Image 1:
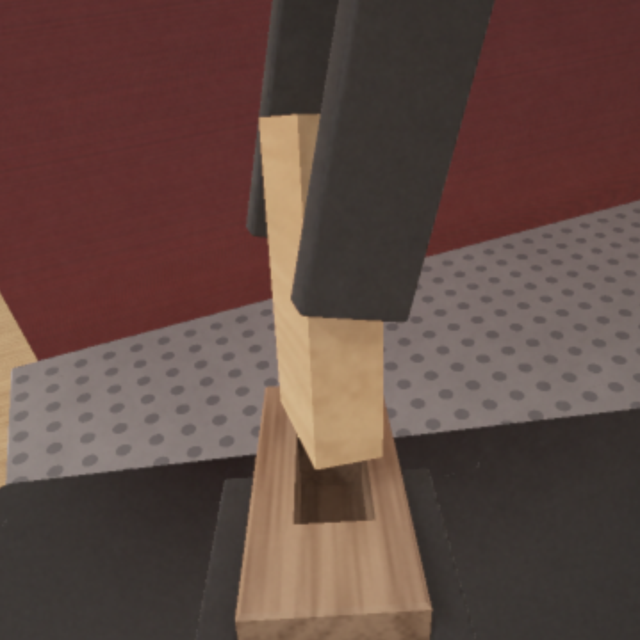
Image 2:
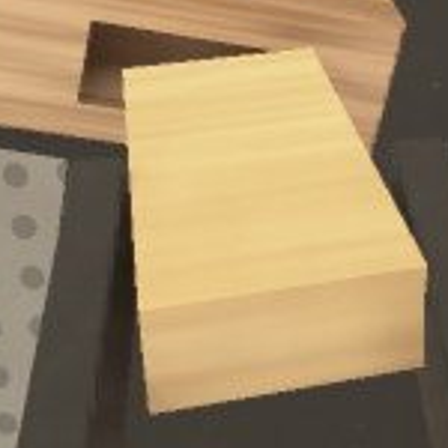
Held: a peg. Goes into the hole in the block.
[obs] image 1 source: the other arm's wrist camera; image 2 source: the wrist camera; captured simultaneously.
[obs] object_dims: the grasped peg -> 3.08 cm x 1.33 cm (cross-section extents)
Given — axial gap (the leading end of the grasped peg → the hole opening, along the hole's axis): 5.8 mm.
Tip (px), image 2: (221, 95)
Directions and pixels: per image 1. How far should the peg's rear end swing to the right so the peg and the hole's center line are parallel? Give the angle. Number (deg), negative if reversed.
-0.2
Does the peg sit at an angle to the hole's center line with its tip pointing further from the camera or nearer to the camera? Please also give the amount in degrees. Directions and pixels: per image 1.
Nearer, 5.1°
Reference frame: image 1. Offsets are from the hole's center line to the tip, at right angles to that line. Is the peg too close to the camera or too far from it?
Too far
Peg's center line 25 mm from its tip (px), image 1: (322, 313)
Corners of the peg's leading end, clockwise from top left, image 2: (122, 69), (311, 48), (314, 119), (130, 142)
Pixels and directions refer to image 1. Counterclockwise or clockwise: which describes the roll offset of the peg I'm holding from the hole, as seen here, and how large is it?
Counterclockwise, 14.7°.
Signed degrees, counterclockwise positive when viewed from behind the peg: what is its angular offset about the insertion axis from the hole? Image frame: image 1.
+14.7
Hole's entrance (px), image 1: (331, 467)
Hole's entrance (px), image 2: (180, 77)
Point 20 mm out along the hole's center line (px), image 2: (180, 131)
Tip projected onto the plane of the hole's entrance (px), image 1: (328, 448)
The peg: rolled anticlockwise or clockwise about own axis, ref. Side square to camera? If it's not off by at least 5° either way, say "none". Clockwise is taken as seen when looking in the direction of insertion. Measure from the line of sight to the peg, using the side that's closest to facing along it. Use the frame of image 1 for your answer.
Anticlockwise
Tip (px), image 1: (327, 426)
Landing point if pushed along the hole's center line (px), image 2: (220, 80)
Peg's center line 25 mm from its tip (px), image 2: (243, 173)
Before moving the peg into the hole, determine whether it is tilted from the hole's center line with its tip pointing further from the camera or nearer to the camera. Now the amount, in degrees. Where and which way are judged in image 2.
Nearer, 1.4°
